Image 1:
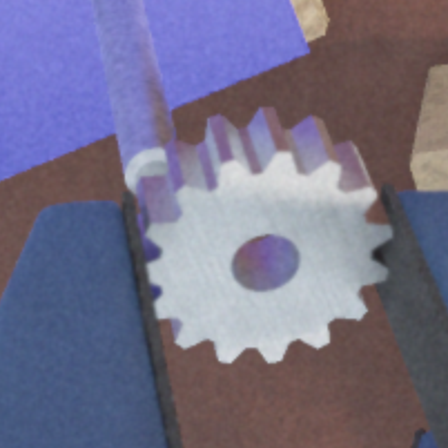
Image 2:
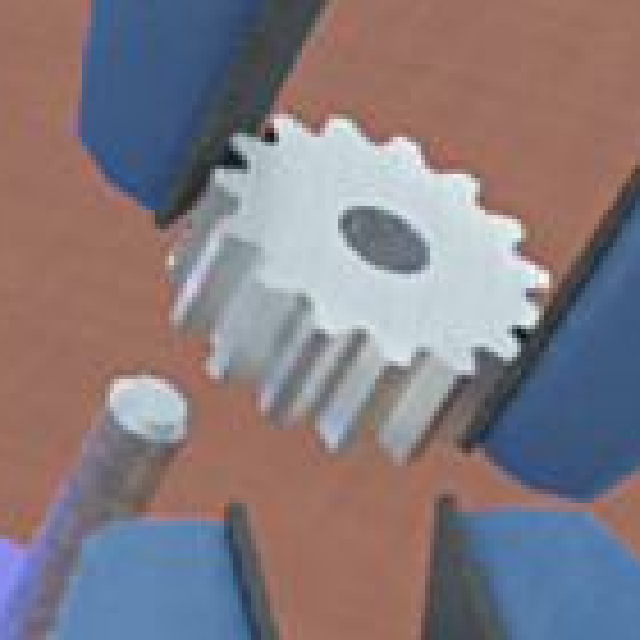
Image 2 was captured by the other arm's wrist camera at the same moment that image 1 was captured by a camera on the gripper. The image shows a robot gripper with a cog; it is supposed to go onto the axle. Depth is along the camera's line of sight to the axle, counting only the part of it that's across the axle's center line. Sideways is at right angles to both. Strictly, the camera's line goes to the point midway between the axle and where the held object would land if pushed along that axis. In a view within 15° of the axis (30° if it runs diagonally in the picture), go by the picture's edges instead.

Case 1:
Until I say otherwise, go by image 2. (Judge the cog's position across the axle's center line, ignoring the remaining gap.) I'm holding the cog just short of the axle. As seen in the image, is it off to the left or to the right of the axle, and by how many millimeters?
To the right, 7.3 mm

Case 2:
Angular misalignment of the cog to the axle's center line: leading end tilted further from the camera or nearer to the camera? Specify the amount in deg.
1° further

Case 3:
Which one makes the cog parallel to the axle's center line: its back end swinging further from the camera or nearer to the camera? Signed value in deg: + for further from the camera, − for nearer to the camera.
+1
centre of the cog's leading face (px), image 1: (250, 215)
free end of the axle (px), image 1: (155, 178)
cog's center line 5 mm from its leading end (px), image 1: (260, 247)
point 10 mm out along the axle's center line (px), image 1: (169, 239)
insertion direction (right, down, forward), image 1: [-0.07, -0.60, 0.80]
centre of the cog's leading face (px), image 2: (331, 331)
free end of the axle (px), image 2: (155, 400)
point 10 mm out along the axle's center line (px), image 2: (219, 280)
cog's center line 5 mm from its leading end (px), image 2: (367, 268)
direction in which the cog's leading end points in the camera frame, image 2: [-0.34, 0.62, 0.71]
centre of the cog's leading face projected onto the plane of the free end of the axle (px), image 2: (263, 450)
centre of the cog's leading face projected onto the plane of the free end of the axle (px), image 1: (232, 154)

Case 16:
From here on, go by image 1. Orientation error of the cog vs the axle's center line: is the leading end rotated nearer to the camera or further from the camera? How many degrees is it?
1° nearer
